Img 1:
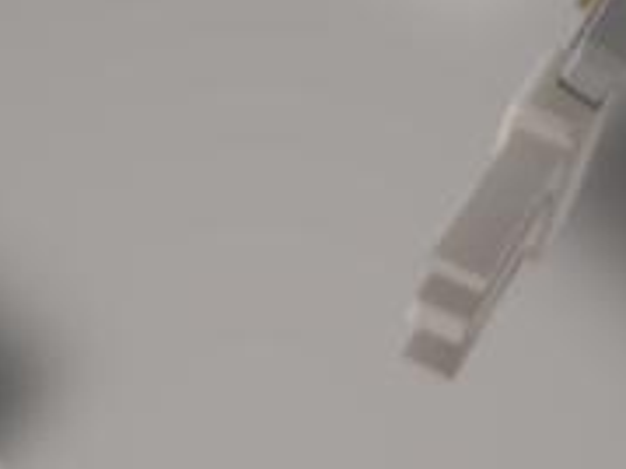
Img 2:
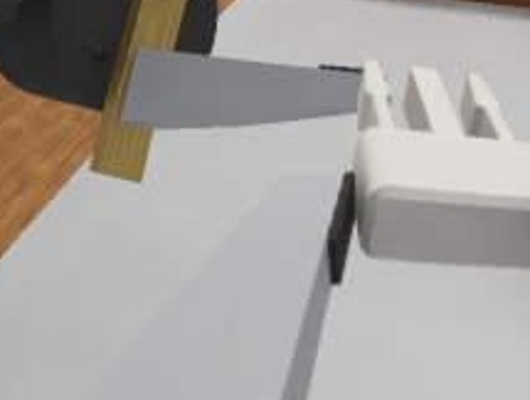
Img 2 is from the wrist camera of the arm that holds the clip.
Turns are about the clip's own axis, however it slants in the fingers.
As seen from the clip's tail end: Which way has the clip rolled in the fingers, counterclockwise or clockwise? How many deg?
clockwise, 12°
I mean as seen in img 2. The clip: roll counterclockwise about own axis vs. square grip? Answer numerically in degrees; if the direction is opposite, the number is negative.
-12
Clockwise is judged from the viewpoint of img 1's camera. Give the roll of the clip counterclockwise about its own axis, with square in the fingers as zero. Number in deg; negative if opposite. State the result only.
12
